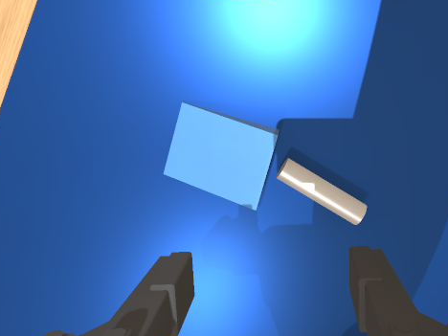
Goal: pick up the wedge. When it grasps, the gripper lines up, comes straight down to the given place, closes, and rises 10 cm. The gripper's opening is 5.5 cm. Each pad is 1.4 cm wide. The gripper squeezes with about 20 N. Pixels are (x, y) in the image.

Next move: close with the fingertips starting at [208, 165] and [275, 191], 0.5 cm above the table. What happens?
A finger hits the wedge on the way in.
